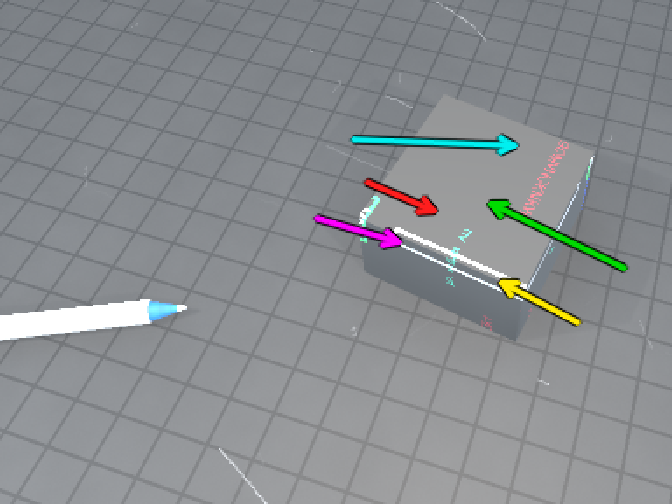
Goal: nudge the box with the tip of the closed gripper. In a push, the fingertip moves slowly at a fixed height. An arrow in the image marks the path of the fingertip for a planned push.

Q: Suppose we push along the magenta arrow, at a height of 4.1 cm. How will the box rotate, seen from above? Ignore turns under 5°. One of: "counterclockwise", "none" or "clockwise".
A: counterclockwise
